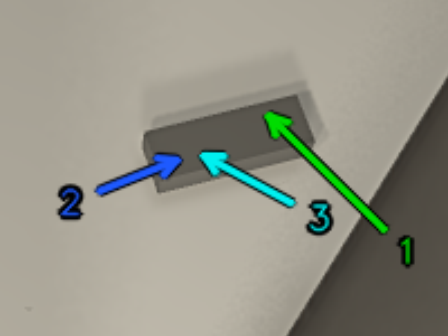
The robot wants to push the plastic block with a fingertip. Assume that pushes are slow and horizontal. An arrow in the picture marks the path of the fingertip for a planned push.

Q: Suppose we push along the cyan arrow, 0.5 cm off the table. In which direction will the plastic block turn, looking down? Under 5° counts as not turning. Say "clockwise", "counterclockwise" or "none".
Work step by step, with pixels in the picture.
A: The push goes from [291, 203] to [204, 155].
In the picture, it goes mostly left.
The center of mass is at [227, 143].
The push's line passes below the center of mass.
Pushing left, below the center of mass, turns it clockwise.
Answer: clockwise
